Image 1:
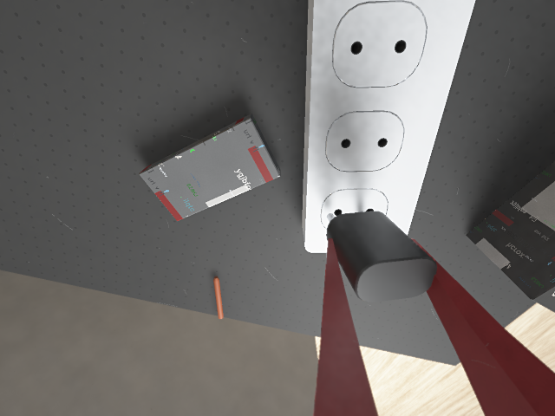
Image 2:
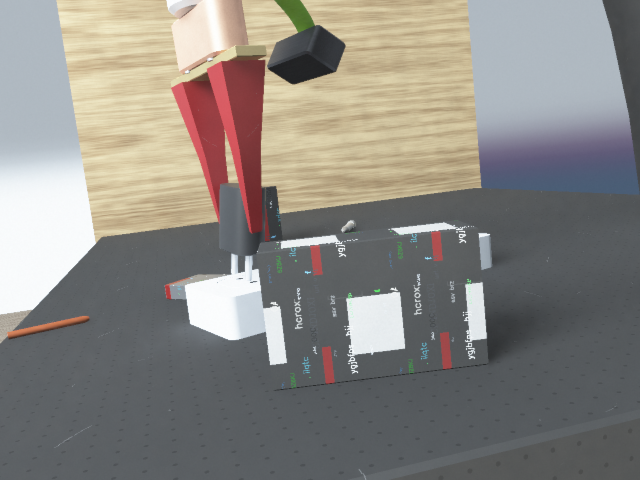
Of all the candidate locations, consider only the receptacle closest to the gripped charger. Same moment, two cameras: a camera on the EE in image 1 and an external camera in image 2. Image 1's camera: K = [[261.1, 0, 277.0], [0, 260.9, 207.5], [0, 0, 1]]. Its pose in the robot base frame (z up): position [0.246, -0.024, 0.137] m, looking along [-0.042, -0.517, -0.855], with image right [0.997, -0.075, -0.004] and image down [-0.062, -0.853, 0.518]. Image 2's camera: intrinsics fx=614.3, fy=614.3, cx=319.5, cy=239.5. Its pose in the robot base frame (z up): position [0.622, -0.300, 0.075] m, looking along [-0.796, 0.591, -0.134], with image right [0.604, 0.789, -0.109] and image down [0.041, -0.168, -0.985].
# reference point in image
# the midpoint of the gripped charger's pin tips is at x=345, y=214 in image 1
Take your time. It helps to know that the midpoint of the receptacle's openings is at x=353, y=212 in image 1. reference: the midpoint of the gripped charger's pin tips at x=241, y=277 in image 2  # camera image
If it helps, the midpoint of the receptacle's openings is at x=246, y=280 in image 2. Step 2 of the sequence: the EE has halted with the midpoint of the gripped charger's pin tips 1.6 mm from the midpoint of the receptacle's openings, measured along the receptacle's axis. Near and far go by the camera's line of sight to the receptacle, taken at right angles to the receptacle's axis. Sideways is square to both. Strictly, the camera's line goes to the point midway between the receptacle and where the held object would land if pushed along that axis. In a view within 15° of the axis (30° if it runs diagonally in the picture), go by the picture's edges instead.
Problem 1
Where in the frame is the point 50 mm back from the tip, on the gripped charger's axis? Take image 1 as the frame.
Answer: x=386, y=267

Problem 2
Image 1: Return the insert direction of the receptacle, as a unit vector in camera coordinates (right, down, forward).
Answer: [0.00, -0.52, 0.86]

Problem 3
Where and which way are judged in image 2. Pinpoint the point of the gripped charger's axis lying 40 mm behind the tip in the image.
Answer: x=242, y=215

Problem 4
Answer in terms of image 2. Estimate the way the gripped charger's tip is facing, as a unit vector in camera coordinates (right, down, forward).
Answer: [-0.04, 0.98, 0.19]

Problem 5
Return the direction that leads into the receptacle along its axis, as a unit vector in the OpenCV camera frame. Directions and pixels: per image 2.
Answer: [0.11, 0.98, 0.13]

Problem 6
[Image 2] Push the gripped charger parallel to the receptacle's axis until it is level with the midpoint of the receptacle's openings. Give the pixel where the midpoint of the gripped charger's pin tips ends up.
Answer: x=241, y=279

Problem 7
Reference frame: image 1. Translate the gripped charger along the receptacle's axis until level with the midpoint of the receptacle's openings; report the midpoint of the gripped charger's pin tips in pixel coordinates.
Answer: x=344, y=213

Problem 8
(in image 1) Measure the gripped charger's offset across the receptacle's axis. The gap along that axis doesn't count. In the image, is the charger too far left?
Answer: Yes

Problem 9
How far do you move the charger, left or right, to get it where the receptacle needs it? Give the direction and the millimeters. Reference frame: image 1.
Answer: 5.2 mm right

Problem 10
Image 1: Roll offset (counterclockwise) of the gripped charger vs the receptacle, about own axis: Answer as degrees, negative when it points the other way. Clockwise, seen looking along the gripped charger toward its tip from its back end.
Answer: 0

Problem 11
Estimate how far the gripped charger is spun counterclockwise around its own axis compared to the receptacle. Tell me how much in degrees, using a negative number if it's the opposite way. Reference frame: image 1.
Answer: 0

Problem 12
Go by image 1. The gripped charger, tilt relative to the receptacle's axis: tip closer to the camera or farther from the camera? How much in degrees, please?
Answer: farther, 1°

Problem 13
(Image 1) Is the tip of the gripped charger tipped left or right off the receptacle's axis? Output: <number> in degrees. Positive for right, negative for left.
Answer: -9

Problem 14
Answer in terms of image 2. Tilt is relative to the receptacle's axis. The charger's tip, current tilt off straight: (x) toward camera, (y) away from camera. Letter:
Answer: y

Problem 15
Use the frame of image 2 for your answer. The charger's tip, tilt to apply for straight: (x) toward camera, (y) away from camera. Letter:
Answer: x
